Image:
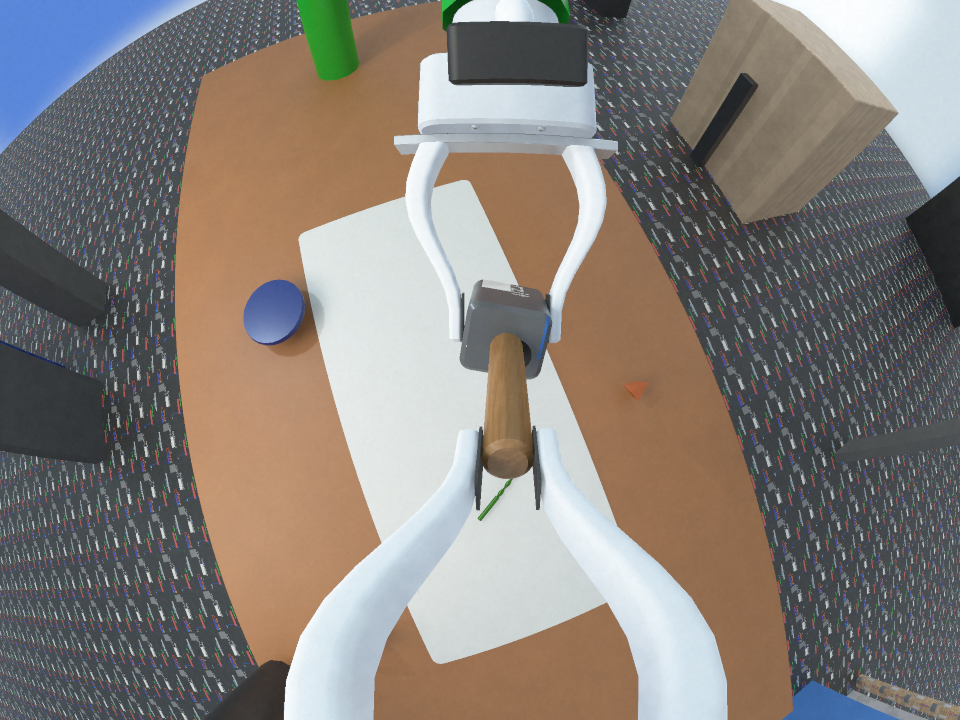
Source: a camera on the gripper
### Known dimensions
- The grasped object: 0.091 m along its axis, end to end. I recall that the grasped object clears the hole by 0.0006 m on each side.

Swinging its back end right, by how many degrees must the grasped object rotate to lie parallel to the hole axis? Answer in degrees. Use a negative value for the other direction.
0.0
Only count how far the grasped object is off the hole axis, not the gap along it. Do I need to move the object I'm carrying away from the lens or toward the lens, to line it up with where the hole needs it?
I need to move it away from the lens.
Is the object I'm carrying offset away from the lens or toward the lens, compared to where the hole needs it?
It's offset toward the lens.
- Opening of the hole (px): (514, 355)
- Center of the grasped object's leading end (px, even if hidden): (506, 346)
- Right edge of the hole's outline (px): (531, 354)
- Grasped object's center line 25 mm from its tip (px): (506, 368)
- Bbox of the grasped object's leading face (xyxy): [494, 335, 518, 357]
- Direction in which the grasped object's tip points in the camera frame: [0.05, -0.42, 0.91]
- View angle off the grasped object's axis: 23.1°
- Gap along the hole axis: 0 mm
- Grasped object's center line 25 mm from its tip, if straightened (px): (506, 368)
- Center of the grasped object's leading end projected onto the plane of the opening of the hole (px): (506, 346)
